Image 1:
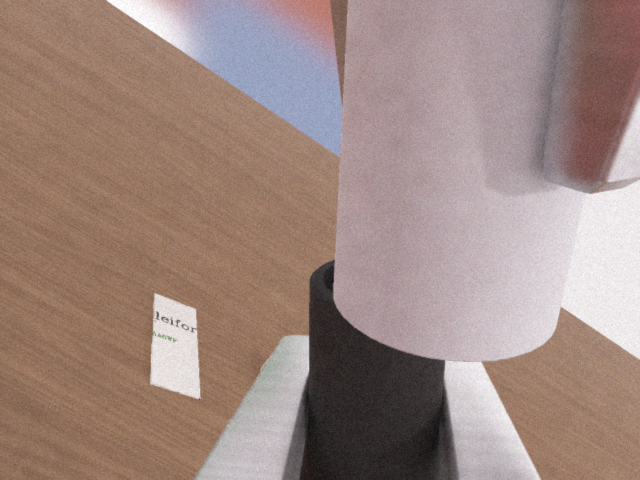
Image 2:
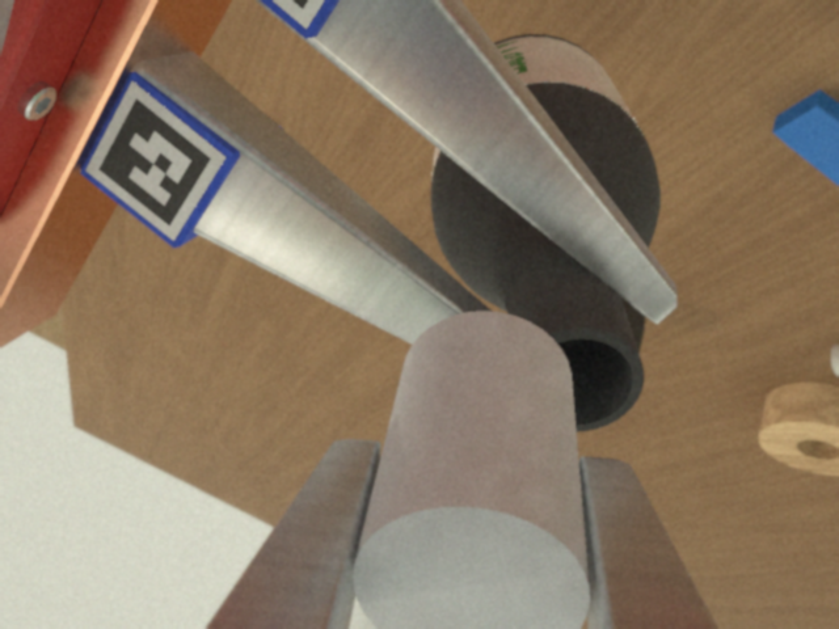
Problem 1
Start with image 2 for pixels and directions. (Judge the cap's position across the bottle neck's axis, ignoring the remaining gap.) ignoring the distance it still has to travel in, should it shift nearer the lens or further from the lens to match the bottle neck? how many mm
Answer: further from the lens, 3 mm

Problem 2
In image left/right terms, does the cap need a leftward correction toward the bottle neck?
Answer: No

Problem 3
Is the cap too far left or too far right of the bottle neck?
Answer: left

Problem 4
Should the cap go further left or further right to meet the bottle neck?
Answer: right

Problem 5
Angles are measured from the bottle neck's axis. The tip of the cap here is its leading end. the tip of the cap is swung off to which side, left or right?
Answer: right

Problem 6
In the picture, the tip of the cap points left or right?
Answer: right
